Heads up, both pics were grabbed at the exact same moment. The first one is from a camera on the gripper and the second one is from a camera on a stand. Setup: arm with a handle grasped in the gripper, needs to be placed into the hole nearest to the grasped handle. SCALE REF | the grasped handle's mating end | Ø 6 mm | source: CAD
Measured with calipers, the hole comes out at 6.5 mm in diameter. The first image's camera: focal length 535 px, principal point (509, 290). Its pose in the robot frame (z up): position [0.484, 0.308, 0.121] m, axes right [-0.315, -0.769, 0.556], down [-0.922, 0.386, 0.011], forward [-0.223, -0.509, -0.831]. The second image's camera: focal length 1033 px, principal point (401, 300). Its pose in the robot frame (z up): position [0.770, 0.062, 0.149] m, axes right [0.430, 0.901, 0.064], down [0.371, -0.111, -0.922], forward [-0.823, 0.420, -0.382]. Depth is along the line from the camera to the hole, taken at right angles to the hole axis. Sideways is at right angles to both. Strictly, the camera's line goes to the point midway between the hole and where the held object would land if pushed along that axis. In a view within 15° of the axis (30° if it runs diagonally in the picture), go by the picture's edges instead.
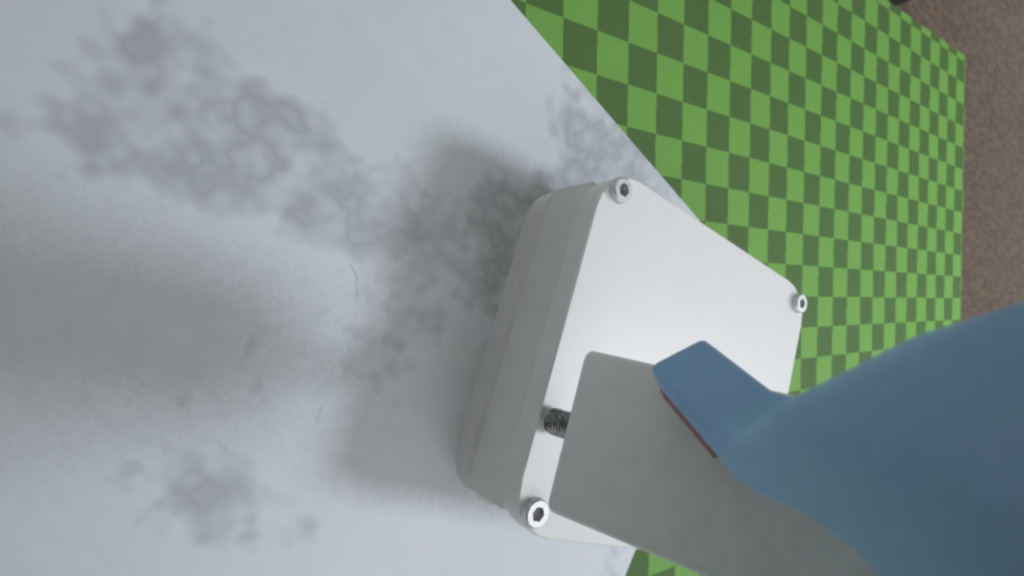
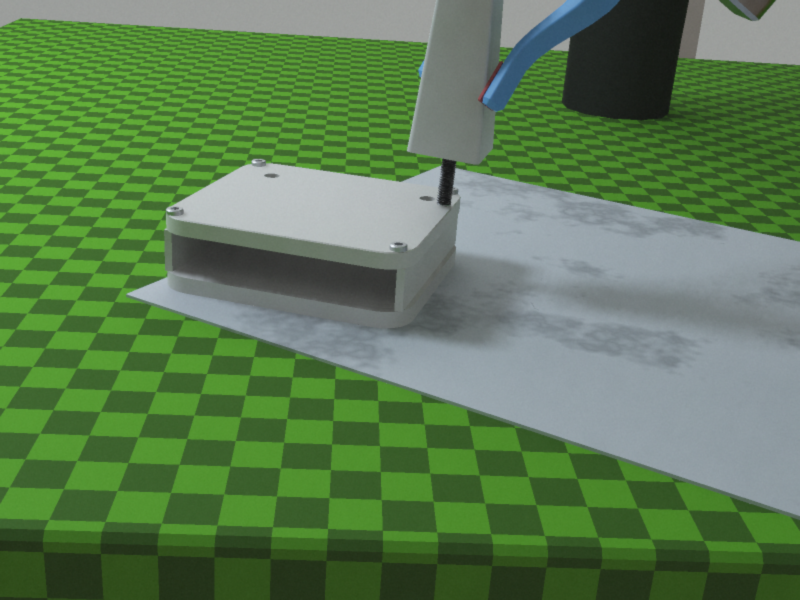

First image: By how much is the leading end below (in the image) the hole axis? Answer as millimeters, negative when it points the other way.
-6.2

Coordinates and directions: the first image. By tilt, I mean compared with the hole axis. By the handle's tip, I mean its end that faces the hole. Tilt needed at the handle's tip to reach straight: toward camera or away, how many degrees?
Toward, 3.0°

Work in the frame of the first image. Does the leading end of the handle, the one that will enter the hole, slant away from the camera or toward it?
away

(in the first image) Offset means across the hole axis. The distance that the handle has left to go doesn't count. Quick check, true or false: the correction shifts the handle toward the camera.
False
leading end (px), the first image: (553, 420)
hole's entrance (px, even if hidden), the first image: (570, 458)
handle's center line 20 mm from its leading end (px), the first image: (616, 440)
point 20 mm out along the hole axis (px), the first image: (636, 485)
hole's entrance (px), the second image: (427, 198)
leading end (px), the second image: (443, 203)
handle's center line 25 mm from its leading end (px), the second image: (451, 142)
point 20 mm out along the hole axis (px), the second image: (431, 149)
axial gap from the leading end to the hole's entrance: 1.0 mm
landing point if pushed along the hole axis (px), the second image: (443, 206)
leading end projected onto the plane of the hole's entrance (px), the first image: (550, 420)

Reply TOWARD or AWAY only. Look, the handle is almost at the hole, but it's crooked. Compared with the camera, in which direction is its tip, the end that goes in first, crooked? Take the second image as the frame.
AWAY

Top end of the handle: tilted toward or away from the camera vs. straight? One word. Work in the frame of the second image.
toward
